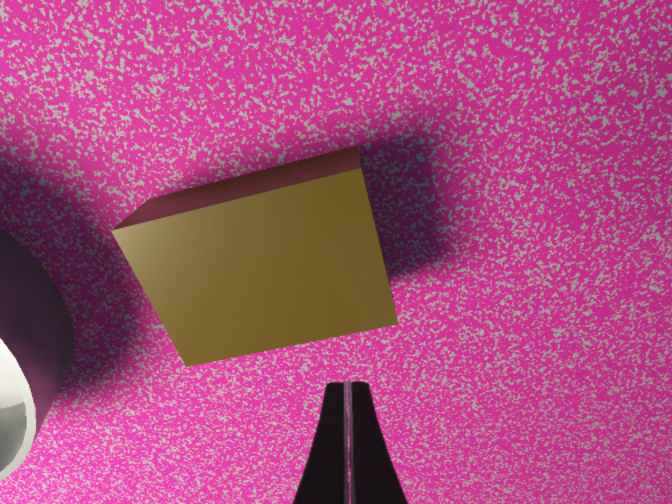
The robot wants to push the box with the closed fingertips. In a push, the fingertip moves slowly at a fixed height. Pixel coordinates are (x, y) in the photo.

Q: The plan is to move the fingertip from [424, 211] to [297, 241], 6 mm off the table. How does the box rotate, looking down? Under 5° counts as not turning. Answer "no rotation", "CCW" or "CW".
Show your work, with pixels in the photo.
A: In the photo, it goes mostly left.
The center of mass is at [269, 259]. Projected to the push's height, it's at [272, 248].
The push's line passes through the center of mass.
Pushing left, through the center of mass, slides it with almost no turn.
Answer: no rotation
